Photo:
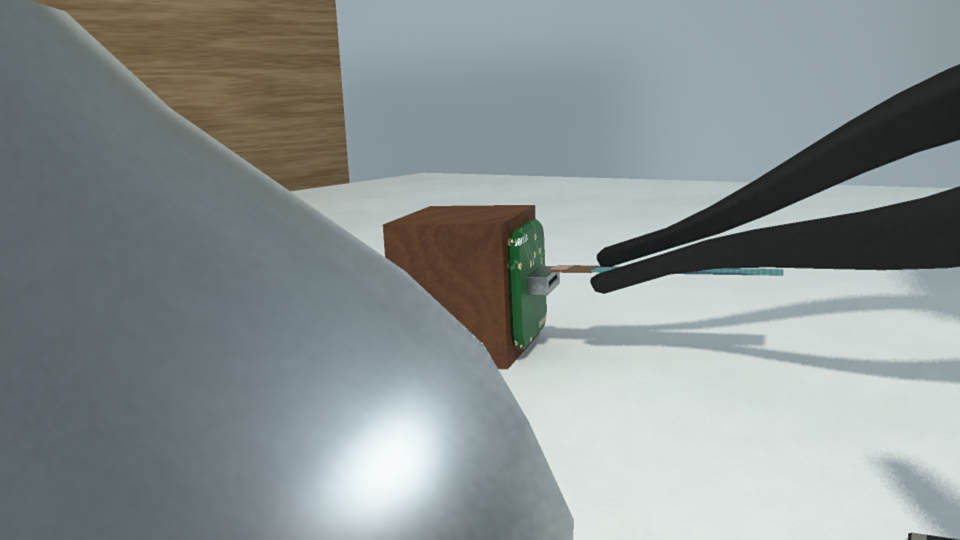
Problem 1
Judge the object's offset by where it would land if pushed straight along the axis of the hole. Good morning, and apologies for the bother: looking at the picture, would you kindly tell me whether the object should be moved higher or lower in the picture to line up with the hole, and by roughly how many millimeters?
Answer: Lower, by 2.8 mm
